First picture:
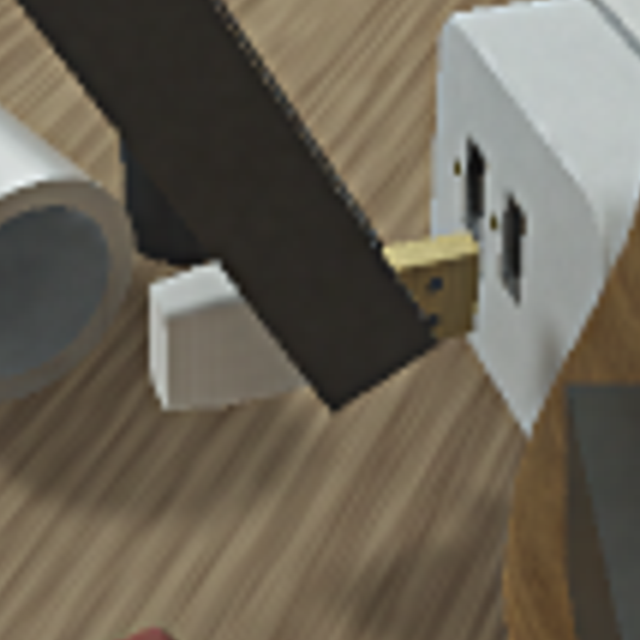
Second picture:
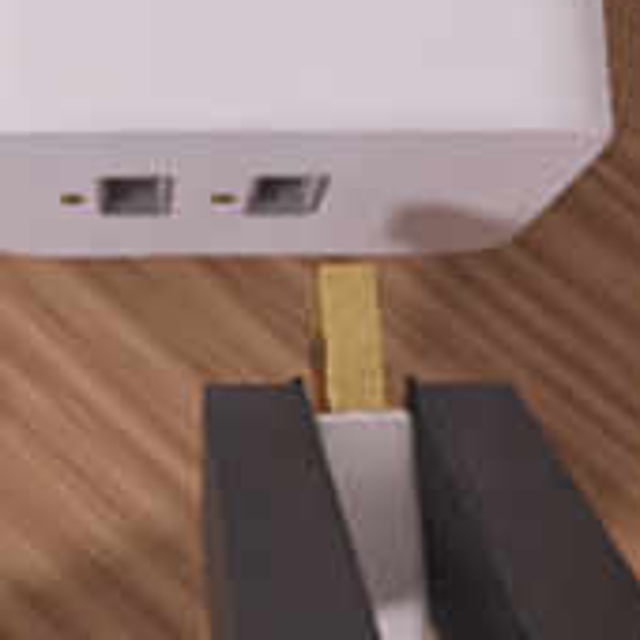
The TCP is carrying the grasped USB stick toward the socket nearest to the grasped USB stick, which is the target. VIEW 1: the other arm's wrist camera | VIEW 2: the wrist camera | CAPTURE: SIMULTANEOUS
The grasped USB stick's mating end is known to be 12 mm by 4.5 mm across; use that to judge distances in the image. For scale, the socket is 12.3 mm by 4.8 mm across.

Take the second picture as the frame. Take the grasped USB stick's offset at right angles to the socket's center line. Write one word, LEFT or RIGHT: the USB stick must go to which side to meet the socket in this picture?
LEFT

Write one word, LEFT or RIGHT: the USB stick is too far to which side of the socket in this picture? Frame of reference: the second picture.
RIGHT

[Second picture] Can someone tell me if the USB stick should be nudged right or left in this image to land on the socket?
It should be nudged left.

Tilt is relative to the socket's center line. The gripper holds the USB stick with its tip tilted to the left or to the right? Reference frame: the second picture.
The tip is tilted to the left.

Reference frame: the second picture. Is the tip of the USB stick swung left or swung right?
It's swung left.

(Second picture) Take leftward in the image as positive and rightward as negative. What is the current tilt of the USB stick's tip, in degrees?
2°
